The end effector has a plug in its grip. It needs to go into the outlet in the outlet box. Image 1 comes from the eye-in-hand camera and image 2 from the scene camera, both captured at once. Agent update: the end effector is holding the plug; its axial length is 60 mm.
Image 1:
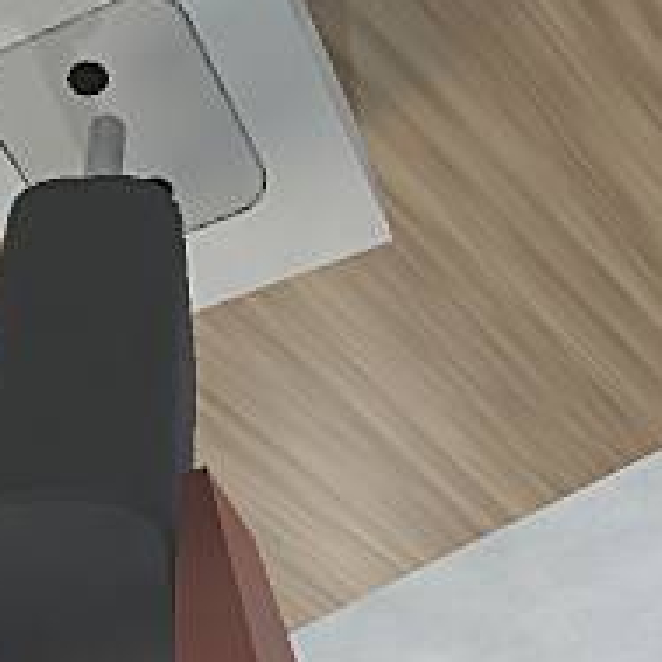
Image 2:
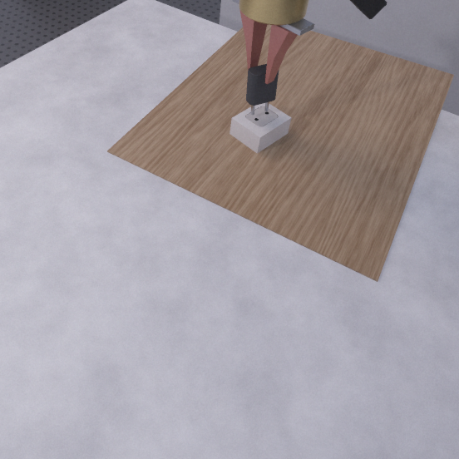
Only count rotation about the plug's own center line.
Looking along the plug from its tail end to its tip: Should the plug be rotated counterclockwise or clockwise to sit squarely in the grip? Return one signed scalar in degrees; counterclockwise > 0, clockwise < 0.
+20

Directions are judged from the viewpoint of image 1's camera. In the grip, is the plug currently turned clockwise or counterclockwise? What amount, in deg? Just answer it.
Clockwise, 20°
